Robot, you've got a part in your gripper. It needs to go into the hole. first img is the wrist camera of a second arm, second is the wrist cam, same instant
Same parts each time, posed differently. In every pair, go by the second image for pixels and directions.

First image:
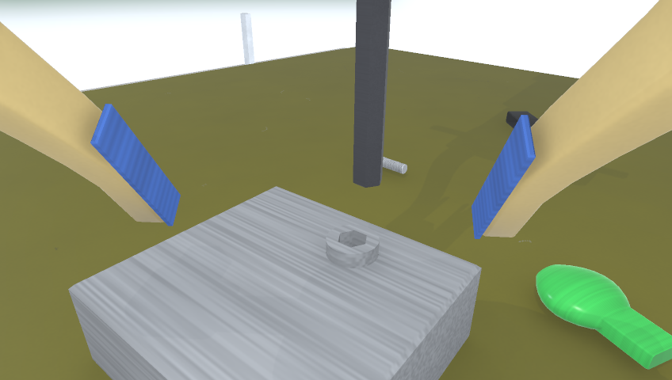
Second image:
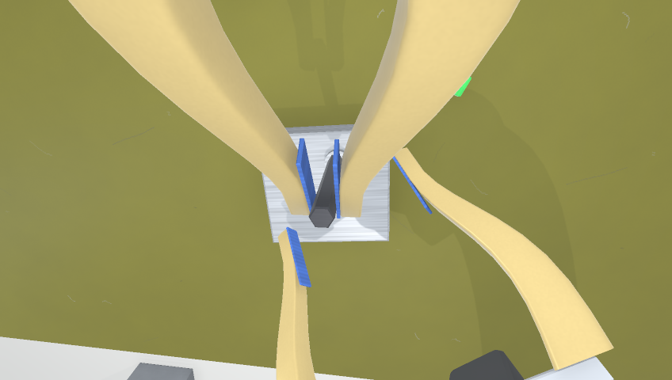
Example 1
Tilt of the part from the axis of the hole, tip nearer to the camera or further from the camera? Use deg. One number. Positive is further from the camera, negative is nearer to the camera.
0
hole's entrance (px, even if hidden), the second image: [337, 163]
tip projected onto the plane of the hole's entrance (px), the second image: [337, 153]
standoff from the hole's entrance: 14.8 mm

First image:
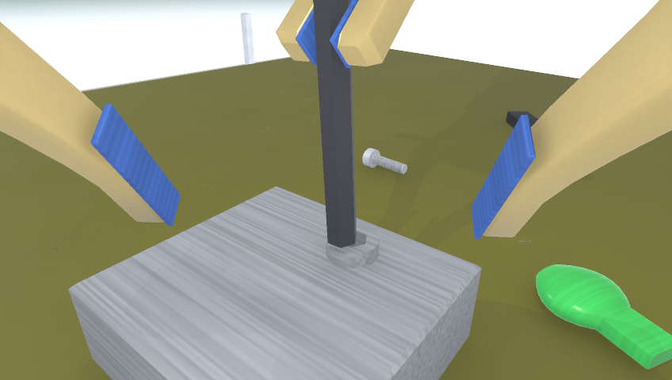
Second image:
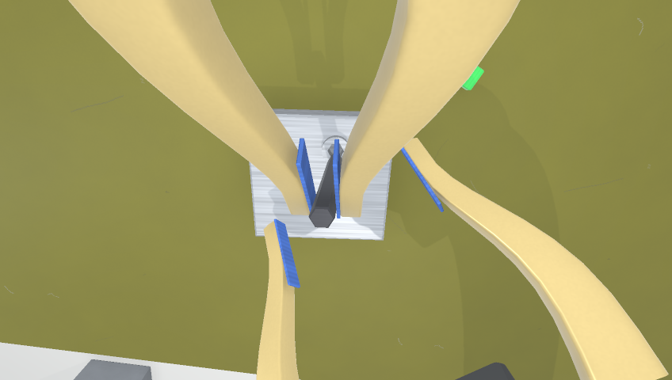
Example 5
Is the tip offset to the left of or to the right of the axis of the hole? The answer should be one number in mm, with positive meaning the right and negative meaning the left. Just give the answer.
0.0
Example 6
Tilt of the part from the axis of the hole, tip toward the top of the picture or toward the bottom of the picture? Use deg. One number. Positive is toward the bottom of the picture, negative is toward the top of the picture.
0
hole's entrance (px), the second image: [335, 151]
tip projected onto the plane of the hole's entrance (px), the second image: [335, 160]
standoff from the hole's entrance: 1.8 mm

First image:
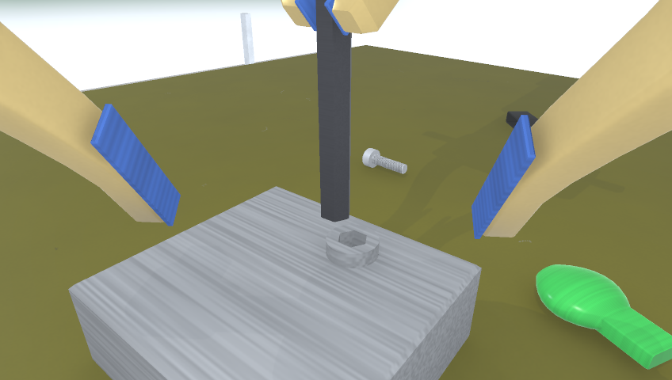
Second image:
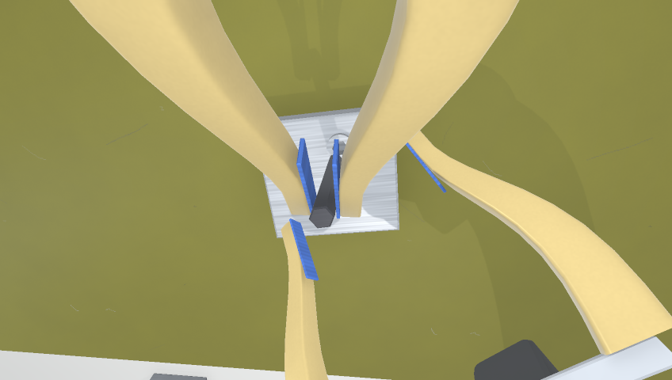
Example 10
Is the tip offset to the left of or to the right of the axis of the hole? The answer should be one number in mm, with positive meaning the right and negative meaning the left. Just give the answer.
-1.6
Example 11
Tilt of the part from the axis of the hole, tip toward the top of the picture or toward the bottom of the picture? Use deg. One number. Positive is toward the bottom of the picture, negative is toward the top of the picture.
0
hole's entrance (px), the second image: [339, 148]
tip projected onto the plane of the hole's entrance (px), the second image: [336, 156]
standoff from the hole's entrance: 8.4 mm

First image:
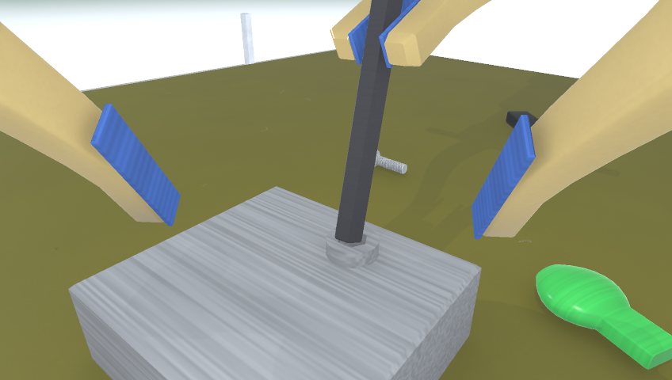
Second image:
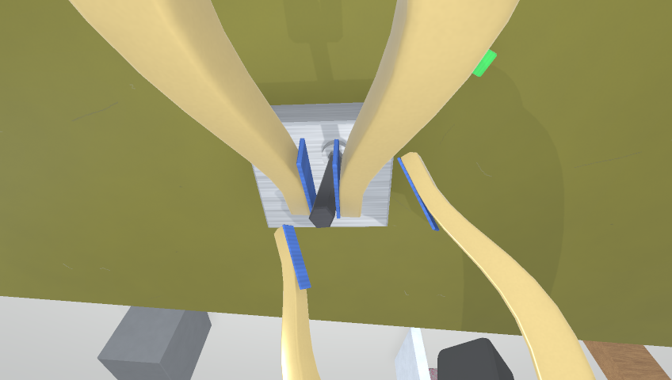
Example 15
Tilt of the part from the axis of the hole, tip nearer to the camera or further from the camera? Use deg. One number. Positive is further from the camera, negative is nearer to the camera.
+15
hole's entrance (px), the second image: [335, 156]
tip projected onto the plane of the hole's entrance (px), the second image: [335, 160]
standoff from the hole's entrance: 0.9 mm

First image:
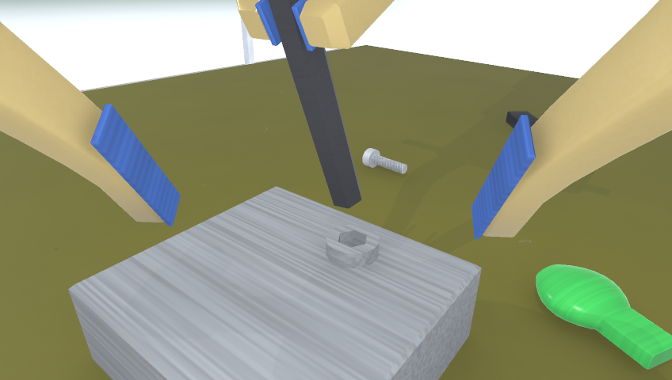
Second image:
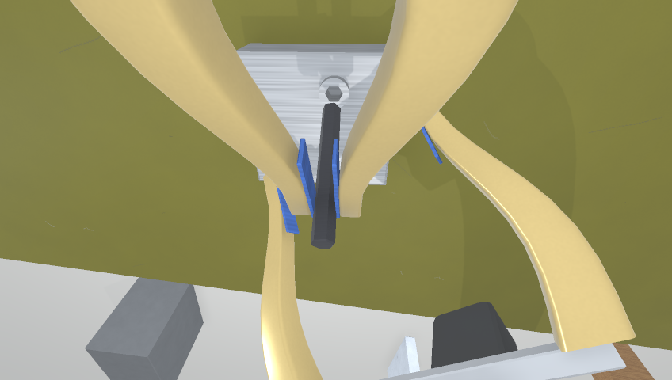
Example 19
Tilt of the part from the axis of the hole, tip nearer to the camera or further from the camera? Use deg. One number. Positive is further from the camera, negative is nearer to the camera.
-21
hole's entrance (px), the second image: [333, 93]
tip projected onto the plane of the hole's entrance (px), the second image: [333, 99]
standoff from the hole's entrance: 13.0 mm

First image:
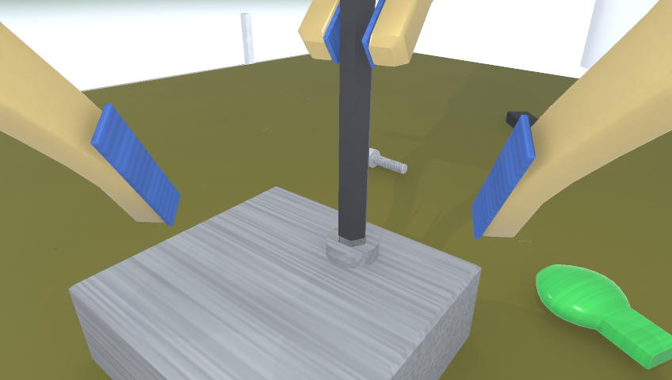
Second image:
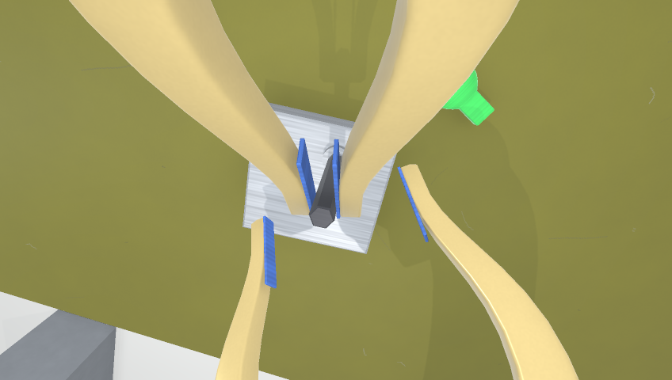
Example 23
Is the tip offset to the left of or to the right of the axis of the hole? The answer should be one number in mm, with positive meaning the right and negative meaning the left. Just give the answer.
-0.1
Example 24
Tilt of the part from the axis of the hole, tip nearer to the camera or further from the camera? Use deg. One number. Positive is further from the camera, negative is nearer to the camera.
0
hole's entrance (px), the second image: [336, 160]
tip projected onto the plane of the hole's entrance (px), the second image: [335, 160]
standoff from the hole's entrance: 1.4 mm
